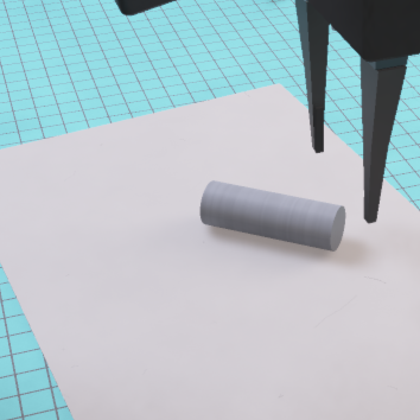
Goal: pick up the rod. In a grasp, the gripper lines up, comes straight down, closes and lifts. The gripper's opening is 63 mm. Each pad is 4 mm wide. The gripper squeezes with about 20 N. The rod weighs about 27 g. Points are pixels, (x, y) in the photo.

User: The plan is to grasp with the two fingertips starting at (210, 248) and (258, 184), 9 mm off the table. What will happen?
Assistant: It's held firmly, and lifts cleanly.
